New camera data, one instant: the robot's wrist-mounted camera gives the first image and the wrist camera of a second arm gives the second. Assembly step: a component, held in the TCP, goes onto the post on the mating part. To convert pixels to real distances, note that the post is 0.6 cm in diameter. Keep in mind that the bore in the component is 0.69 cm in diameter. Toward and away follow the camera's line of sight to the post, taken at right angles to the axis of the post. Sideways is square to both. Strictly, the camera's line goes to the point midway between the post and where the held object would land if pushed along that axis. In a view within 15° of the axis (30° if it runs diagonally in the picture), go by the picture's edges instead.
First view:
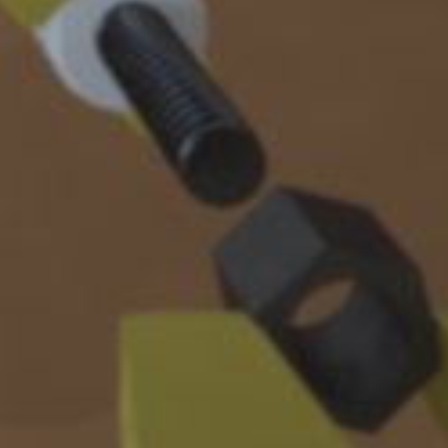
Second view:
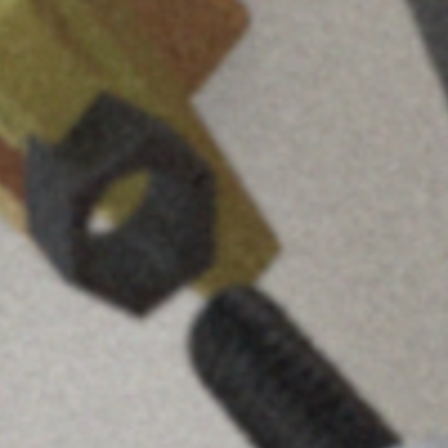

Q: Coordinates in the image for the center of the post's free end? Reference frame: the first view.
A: x=224, y=167
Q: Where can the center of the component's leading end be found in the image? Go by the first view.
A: x=297, y=268
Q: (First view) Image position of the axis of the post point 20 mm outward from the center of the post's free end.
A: x=425, y=447
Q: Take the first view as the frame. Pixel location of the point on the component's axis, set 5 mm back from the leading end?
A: x=348, y=340
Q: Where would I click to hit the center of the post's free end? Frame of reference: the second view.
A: x=233, y=336
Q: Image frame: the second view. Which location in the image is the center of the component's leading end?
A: x=143, y=231
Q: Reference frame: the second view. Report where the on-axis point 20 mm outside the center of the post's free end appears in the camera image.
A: x=42, y=113
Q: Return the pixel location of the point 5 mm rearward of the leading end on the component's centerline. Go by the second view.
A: x=97, y=176
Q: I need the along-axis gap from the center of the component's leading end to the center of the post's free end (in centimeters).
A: 0.84 cm
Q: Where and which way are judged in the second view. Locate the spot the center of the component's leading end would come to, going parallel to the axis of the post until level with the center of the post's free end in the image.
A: x=234, y=336
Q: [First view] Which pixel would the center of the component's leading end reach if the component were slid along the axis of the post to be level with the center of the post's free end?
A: x=225, y=167
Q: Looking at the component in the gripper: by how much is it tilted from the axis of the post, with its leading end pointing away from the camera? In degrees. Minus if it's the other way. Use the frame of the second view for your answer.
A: 0
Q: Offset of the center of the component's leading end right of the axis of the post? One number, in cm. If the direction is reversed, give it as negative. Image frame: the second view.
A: 0.00
